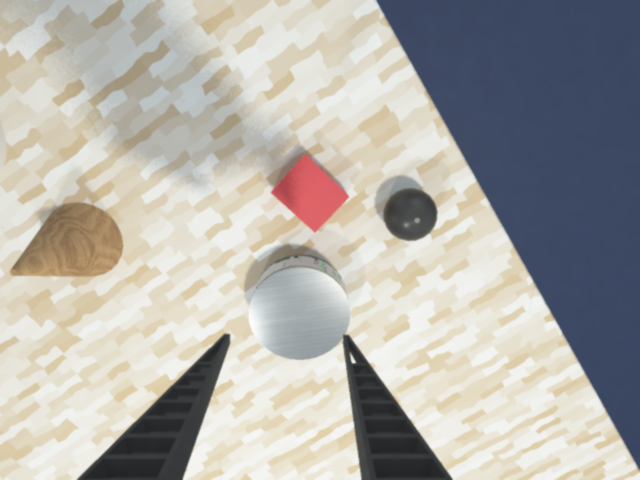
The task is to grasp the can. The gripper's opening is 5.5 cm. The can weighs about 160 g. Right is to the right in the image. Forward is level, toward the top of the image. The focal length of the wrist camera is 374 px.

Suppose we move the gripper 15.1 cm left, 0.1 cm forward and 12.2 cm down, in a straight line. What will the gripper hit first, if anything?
The cone
